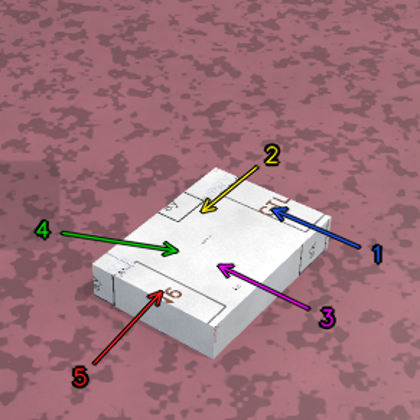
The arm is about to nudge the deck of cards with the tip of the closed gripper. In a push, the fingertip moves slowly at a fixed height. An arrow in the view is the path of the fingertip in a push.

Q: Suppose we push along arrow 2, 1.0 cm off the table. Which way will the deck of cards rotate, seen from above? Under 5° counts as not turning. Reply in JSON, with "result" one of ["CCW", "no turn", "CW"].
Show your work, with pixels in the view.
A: The push goes from [256, 167] to [202, 211].
In the view, it goes mostly left.
The center of mass is at [214, 255].
The push's line passes above the center of mass.
Pushing left, above the center of mass, turns it counterclockwise.
Answer: {"result": "CCW"}
